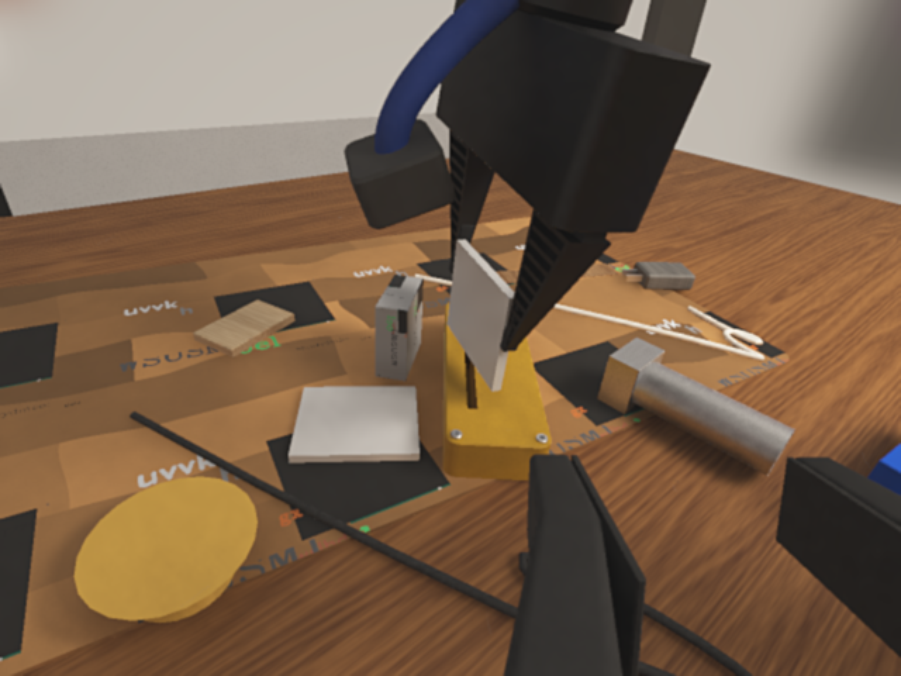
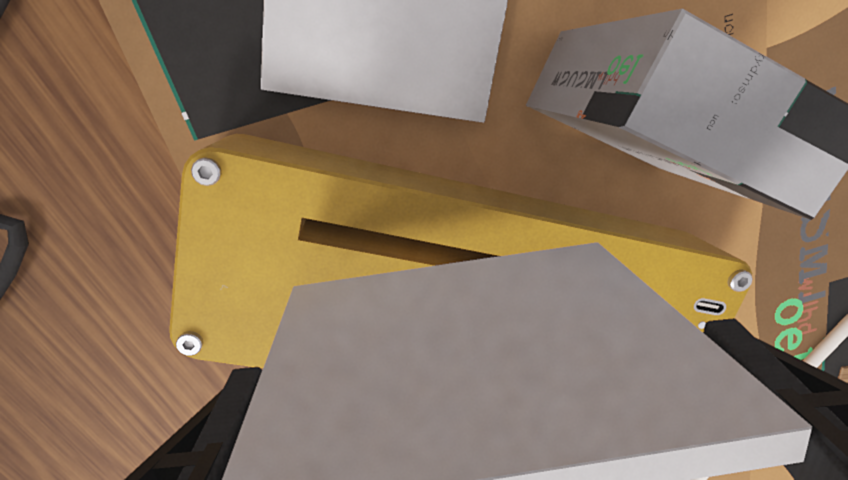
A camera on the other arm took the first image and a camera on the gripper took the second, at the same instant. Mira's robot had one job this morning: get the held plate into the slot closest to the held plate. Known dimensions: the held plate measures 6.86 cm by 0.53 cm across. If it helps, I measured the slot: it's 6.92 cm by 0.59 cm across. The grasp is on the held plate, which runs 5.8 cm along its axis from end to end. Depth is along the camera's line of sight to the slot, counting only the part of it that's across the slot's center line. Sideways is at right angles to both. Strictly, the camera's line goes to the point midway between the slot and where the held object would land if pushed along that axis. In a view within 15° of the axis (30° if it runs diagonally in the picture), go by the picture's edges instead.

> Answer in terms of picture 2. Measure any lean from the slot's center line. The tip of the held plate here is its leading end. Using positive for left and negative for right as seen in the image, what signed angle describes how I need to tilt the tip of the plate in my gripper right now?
2.0°
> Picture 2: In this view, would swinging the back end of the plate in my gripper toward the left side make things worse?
Yes
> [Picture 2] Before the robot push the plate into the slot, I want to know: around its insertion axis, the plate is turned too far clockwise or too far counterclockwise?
Too far counterclockwise
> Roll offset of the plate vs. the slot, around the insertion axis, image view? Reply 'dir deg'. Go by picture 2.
ccw 20.8
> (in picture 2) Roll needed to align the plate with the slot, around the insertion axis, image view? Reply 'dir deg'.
cw 20.8
